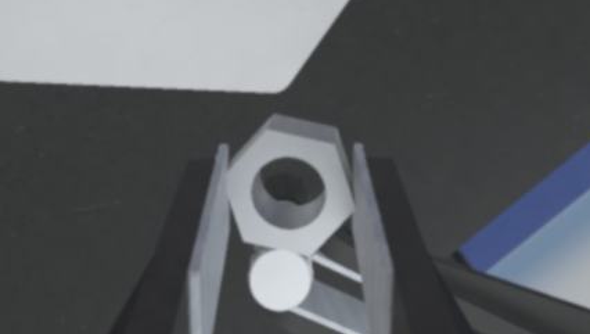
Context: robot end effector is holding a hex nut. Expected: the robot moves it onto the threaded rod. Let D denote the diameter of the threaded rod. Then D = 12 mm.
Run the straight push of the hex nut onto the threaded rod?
No. Tilt the hex nut's back end 6 degrees right and 8 degrees up in the image, pivoting on its leading end. Move the hex nut 3 mm left and 21 mm down in the image. Then guide it straight on.
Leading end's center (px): (294, 172)
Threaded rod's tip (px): (280, 279)
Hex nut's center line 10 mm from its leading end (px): (288, 193)
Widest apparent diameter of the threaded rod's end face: 64 px
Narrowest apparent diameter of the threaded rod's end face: 62 px
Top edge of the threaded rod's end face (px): (280, 247)
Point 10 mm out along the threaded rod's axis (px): (279, 299)
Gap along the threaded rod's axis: 6 mm
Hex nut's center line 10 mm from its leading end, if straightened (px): (294, 184)
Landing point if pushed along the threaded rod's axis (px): (294, 166)
